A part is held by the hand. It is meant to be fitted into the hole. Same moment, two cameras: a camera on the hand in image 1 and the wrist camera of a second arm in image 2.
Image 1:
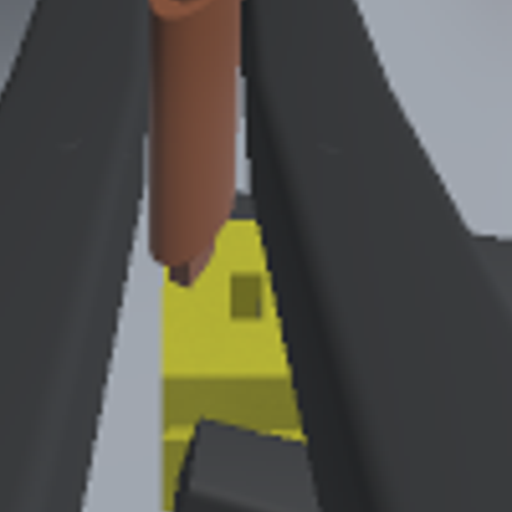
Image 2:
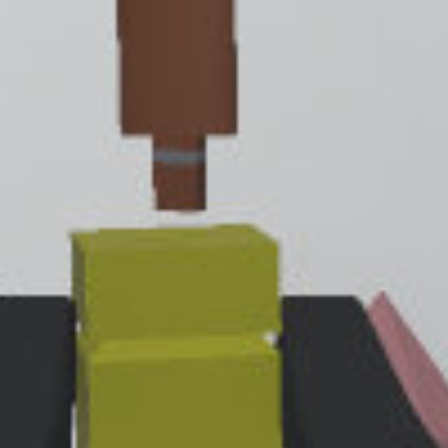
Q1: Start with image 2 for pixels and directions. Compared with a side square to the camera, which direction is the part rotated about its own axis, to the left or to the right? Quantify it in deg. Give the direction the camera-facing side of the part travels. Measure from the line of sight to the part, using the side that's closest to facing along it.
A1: Unclear from this view: somewhere between 50.0 deg left and 5.0 deg left. A closer look or another angle would help.
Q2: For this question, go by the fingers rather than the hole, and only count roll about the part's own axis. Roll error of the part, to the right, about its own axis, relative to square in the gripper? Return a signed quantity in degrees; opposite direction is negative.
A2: -28.7
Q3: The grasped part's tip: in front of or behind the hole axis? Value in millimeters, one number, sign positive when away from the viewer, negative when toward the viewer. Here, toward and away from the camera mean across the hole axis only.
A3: 5.3
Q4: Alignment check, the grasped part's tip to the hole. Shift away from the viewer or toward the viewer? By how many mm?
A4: 5.3 mm toward
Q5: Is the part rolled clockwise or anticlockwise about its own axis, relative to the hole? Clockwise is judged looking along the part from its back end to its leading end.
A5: clockwise
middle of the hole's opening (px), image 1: (246, 295)
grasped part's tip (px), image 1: (191, 268)
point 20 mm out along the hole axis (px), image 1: (253, 153)
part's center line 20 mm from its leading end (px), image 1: (194, 125)
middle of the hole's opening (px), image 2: (171, 236)
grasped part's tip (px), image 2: (180, 210)
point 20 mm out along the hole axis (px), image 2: (166, 21)
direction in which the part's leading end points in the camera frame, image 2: [0.02, 0.99, 0.12]
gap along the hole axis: 1.9 mm
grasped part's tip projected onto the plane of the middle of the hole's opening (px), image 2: (180, 229)
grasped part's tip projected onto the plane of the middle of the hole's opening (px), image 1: (190, 281)
